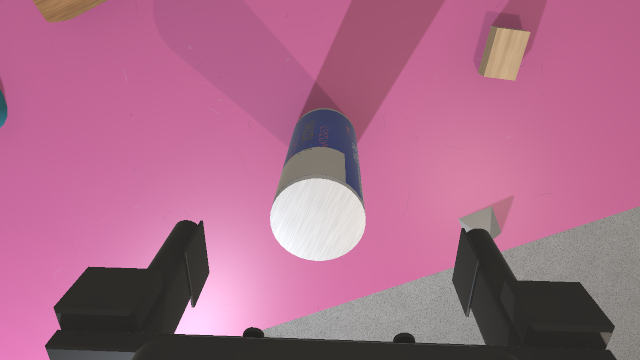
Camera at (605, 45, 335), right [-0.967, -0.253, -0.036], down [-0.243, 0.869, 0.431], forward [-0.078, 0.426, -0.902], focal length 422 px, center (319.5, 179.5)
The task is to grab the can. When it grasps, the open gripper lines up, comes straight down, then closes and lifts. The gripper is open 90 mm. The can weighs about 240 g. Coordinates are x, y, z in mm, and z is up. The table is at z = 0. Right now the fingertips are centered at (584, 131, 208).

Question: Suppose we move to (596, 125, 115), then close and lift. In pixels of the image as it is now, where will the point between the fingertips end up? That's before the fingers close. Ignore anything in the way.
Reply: (314, 138)

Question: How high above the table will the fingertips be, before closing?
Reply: 115 mm

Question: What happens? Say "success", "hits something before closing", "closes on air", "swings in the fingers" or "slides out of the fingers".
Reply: closes on air

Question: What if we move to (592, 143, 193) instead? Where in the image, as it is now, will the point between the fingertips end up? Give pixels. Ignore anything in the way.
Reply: (304, 249)

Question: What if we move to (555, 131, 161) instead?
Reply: (391, 206)

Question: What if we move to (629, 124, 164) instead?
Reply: (235, 156)

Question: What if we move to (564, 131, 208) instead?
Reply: (382, 263)

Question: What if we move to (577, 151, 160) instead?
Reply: (333, 229)

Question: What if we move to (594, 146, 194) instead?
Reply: (296, 254)
